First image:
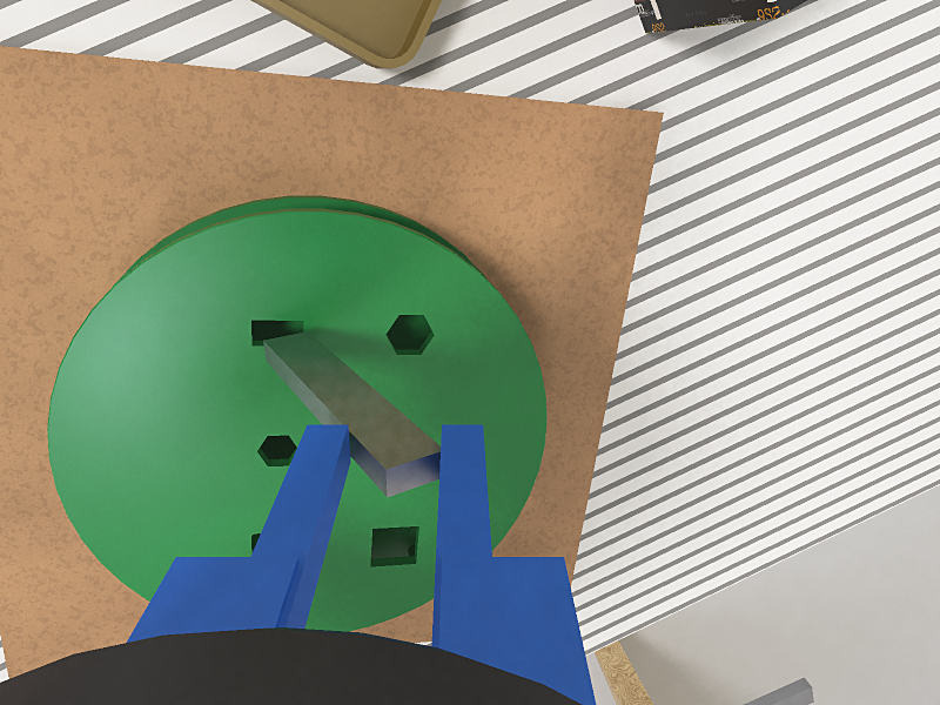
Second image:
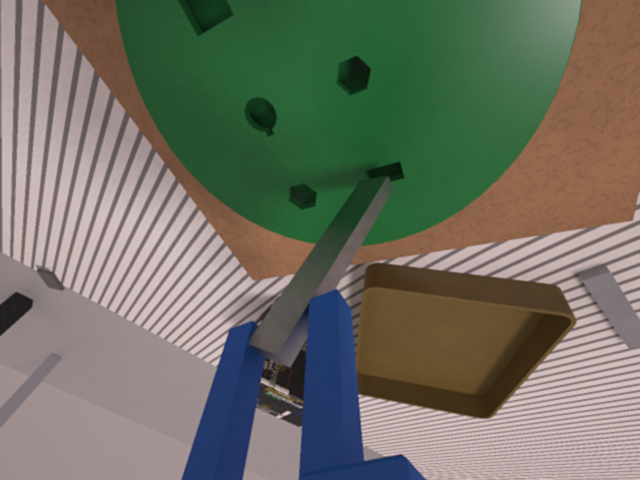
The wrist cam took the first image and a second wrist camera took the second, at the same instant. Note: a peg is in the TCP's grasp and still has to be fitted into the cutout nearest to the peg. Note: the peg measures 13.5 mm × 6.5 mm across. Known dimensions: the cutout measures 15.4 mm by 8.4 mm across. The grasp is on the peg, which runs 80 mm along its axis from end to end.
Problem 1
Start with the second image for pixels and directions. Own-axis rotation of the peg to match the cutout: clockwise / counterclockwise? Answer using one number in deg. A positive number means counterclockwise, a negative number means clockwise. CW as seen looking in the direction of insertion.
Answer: -6

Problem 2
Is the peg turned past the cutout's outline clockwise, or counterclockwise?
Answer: counterclockwise

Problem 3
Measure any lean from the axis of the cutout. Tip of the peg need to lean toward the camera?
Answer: No

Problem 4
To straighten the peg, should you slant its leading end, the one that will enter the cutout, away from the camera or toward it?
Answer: away

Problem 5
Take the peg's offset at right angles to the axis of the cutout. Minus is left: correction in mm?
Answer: 3.1 mm

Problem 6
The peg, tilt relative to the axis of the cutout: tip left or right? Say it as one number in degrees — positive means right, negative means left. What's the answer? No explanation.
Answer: 18

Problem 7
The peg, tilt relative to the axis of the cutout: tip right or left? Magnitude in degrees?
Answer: Right, 18°

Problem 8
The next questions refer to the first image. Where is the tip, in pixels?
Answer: (287,346)

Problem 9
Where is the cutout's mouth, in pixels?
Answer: (277,333)

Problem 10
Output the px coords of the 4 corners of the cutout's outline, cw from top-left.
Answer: (251,320), (303,320), (303,346), (251,345)

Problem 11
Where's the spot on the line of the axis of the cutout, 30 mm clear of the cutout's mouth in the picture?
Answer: (273,373)

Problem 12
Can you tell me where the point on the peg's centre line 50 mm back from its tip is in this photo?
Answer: (355,413)

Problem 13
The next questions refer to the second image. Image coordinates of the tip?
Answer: (376,184)

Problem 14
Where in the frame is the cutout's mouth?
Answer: (384,174)

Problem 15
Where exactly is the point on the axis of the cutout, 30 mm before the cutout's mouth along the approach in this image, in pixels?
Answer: (381,213)

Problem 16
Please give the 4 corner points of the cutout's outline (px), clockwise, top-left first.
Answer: (365,171), (400,161), (404,178), (370,187)

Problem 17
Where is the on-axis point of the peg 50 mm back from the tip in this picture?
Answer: (319,273)

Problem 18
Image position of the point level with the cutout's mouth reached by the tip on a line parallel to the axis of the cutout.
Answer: (377,174)

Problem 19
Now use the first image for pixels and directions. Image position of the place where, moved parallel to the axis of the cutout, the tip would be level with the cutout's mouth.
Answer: (287,335)
